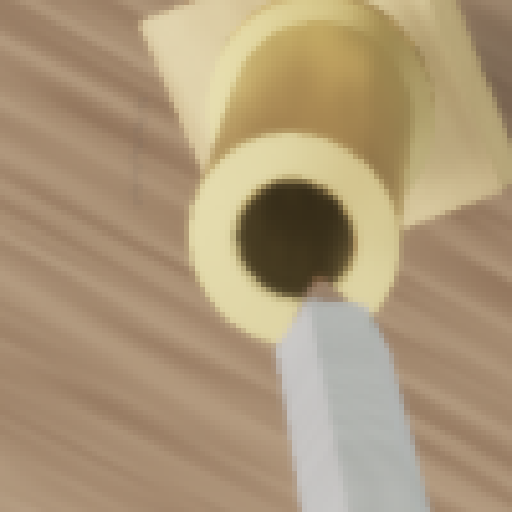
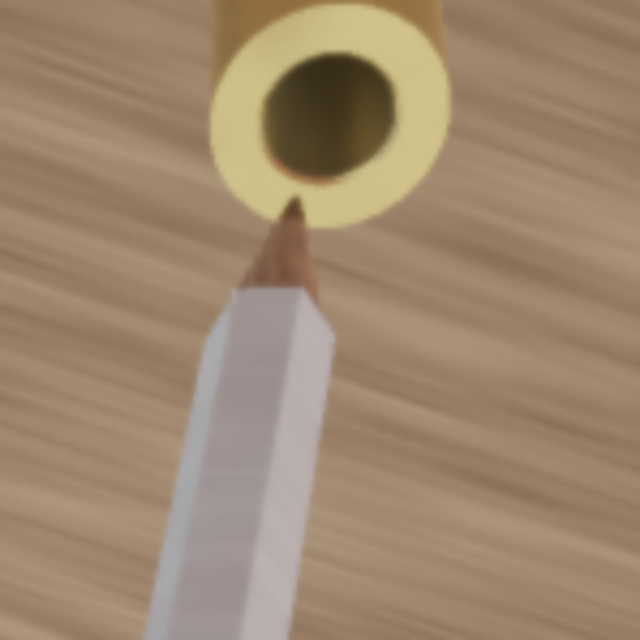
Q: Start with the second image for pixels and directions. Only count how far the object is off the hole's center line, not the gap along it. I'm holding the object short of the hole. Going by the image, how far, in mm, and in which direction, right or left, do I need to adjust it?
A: 2 mm, right

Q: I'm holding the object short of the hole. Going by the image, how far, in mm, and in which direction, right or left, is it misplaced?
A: 2 mm, left

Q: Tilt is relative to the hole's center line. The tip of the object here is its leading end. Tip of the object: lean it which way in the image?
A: Left

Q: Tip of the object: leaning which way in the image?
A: Right
